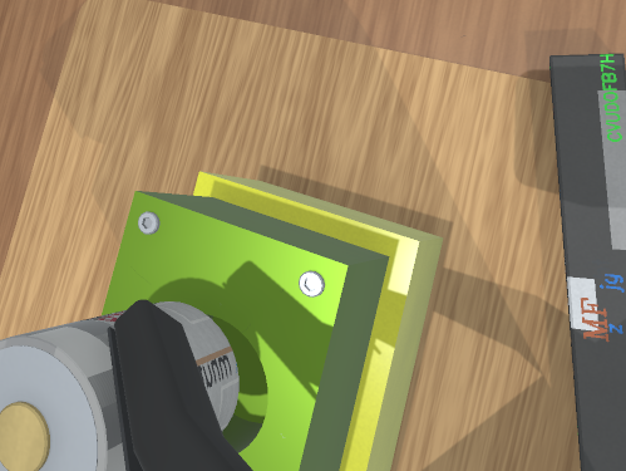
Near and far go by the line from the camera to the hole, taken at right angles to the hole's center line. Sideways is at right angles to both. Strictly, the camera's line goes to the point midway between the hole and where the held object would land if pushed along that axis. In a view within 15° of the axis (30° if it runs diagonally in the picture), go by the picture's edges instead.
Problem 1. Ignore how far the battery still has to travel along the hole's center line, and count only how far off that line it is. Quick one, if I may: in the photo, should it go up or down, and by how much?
Down, 4 mm

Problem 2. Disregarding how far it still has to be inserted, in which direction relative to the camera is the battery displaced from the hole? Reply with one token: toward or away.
away

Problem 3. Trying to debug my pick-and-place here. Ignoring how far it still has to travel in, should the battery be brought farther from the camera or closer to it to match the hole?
Closer
